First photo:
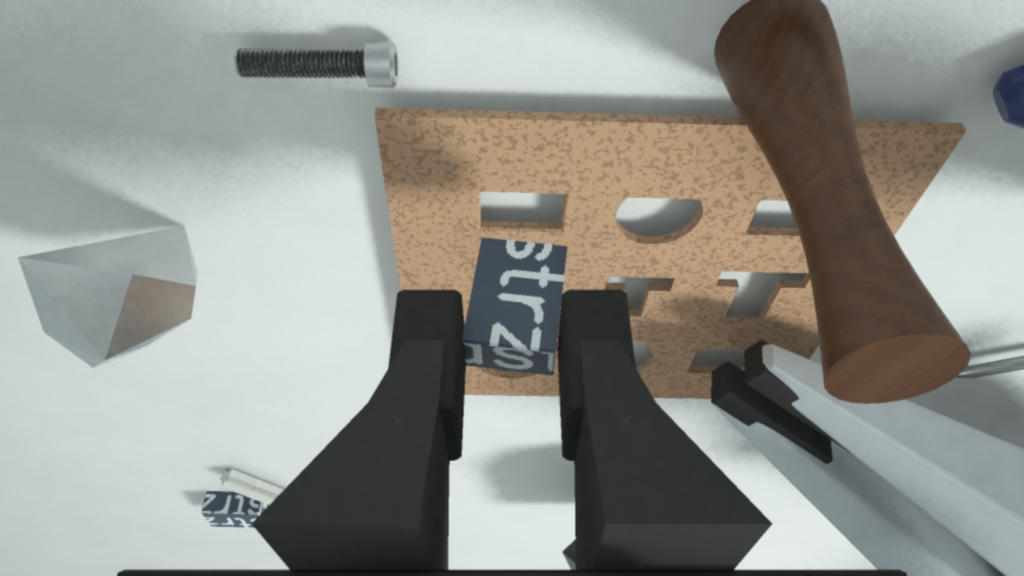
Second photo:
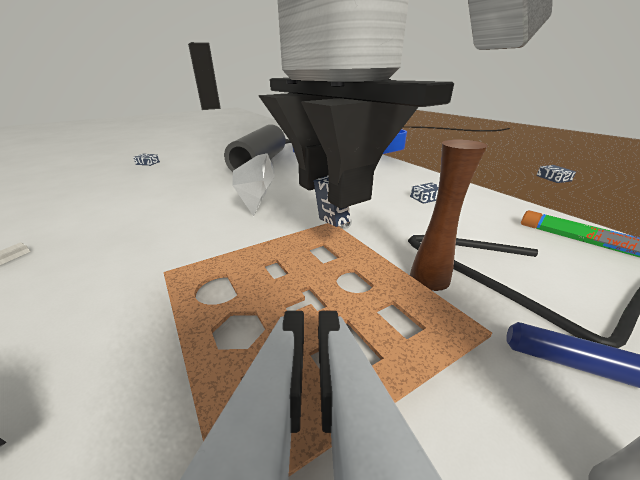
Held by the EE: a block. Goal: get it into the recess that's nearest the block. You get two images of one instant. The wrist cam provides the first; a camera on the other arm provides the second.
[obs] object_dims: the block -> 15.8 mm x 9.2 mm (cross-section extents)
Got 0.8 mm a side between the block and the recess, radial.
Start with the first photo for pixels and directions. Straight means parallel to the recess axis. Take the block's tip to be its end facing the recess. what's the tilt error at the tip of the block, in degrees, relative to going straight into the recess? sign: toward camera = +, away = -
+4°

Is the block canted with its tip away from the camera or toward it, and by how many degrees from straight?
Tip toward the camera, 4°

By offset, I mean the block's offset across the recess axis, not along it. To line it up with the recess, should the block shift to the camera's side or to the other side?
the other side

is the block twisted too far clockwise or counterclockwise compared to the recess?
counterclockwise

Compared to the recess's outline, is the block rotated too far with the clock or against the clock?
against

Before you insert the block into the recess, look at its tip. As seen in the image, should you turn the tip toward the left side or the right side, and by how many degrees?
The left side, 8 degrees
